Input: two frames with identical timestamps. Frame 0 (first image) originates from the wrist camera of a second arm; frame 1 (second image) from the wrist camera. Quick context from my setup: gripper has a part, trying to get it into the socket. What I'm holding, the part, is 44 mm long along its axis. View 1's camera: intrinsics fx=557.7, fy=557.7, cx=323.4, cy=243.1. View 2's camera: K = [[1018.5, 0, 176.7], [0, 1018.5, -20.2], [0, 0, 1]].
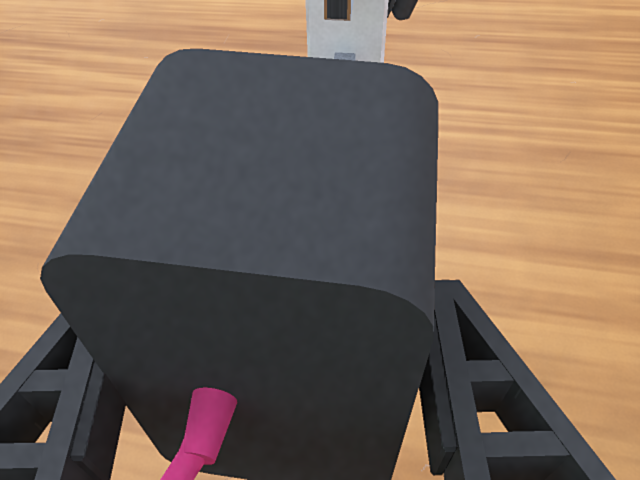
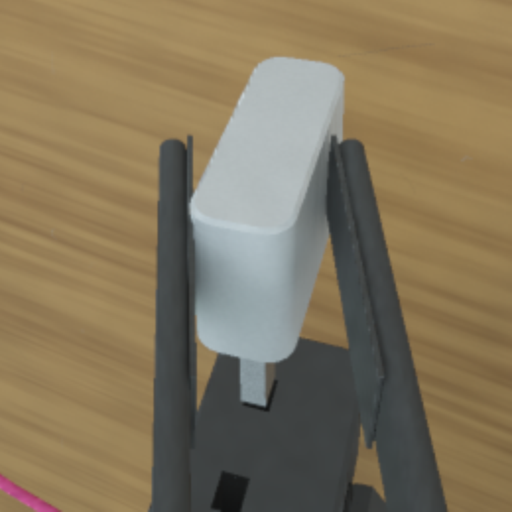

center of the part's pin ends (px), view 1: (336, 68)
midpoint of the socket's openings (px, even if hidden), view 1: (269, 202)
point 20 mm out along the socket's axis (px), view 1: (296, 106)
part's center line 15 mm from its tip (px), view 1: (344, 21)
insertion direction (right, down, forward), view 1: [-0.14, 0.77, -0.62]
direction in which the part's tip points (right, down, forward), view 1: [-0.11, 0.76, -0.64]
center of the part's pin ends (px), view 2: (275, 338)
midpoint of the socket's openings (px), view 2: (246, 440)
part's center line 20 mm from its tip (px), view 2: (274, 251)
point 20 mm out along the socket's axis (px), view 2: (247, 369)
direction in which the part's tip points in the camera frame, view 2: [0.05, 0.88, 0.48]
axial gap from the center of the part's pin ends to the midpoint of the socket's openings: 30 mm
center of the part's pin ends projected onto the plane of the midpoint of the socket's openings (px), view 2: (271, 449)
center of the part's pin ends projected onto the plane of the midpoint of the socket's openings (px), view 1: (306, 204)

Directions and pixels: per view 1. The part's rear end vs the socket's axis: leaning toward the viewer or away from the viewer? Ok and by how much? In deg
2 degrees away

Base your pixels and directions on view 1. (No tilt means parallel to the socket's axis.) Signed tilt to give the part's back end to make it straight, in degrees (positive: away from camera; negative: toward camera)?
-2°

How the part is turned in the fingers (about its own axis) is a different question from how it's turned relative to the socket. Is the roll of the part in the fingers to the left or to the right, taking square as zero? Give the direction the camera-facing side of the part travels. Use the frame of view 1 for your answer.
left

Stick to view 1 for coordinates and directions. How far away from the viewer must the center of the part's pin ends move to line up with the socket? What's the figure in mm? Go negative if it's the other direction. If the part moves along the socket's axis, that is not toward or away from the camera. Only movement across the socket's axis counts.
+1

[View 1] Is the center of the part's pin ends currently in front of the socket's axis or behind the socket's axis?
in front

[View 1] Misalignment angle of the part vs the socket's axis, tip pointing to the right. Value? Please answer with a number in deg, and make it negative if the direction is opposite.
+2

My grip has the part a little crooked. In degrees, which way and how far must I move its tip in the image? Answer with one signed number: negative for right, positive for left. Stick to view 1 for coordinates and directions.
2°
